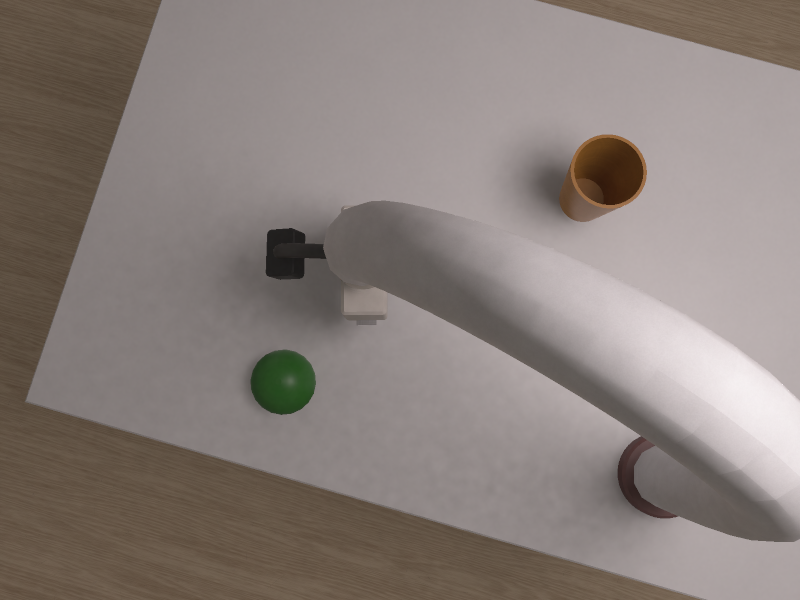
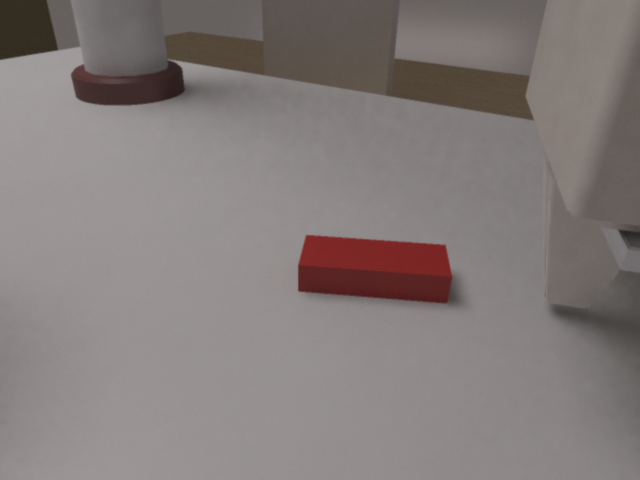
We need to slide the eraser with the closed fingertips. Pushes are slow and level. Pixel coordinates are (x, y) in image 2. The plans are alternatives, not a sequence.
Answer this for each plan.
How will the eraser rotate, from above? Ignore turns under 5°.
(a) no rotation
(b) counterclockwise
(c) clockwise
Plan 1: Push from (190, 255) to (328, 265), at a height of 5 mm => a
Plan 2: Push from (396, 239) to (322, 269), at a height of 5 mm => b
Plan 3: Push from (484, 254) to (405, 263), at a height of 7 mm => a
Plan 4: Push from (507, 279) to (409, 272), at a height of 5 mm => a
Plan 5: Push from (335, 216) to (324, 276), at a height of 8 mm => b
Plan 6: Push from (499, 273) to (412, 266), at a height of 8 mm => a
